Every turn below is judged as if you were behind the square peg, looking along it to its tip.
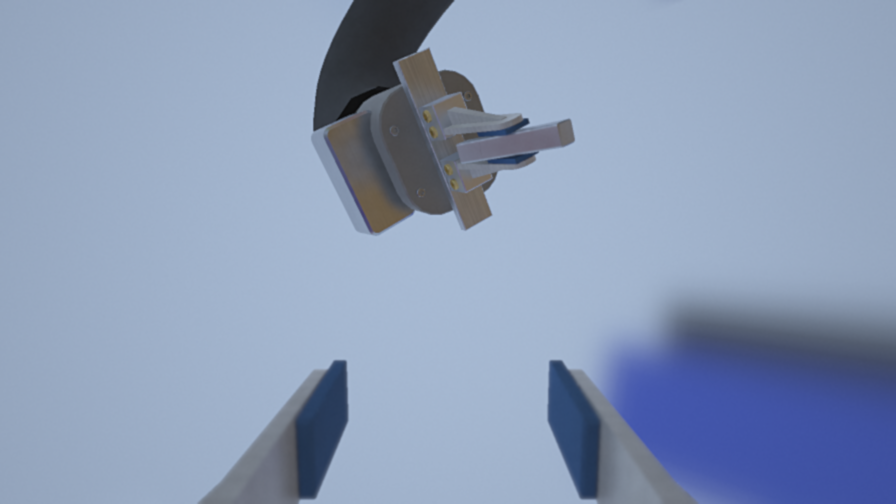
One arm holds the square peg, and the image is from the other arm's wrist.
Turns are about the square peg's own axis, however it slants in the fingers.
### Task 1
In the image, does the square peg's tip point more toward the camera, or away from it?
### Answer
Toward

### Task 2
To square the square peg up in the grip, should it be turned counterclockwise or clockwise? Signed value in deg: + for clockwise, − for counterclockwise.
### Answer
8

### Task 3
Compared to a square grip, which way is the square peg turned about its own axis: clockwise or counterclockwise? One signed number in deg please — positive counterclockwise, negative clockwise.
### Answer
8
